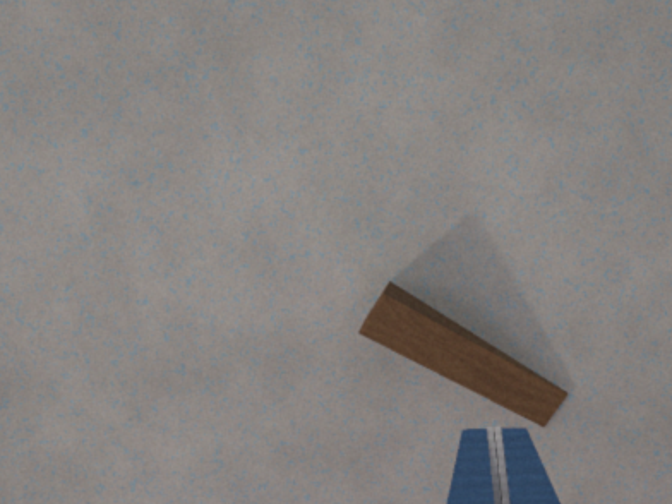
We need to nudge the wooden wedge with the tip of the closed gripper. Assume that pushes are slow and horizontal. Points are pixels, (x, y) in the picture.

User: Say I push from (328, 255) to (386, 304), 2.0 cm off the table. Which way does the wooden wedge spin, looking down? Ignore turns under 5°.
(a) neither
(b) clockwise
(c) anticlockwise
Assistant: a
